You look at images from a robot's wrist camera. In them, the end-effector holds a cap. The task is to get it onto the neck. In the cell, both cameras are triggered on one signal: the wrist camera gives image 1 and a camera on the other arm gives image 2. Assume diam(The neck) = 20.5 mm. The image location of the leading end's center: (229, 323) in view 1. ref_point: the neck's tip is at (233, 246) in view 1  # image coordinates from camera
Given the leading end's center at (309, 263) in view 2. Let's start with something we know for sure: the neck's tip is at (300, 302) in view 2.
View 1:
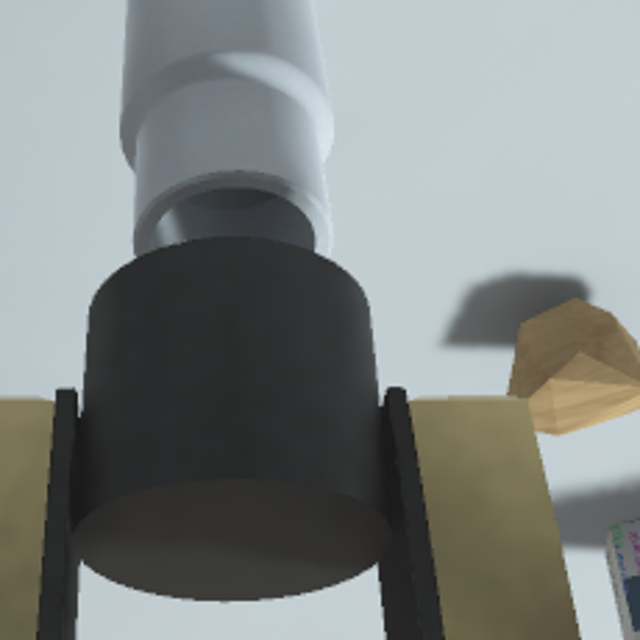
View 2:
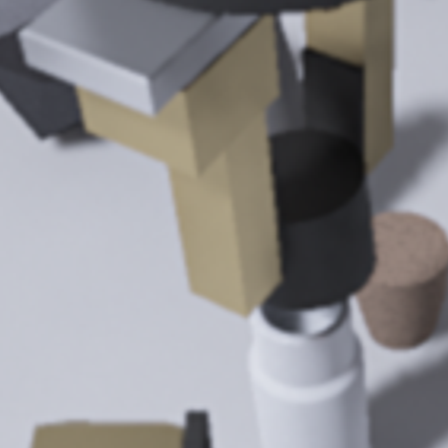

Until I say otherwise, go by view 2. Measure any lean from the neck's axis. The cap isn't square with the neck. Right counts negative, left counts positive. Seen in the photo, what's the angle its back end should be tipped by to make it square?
-3.0°
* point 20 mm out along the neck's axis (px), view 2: (292, 233)
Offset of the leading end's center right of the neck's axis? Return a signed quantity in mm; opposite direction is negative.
2.7
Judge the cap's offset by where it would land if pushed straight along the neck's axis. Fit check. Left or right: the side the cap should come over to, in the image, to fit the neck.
Left
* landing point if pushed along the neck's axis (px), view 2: (314, 304)
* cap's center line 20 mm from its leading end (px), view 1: (232, 522)
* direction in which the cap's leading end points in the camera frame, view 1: [0.02, -0.80, 0.60]
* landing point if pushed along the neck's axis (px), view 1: (224, 228)
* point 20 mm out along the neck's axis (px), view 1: (241, 409)
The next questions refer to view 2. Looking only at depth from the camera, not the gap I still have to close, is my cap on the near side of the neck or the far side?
It's on the near side.
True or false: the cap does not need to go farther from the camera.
False
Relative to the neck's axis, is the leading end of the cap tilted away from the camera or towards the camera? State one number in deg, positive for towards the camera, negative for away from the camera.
3.4
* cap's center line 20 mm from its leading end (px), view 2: (296, 184)
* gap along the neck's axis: 12.2 mm
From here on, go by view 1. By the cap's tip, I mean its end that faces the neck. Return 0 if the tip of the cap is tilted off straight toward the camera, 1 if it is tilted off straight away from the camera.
0
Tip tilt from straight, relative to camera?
4.3° toward the camera.
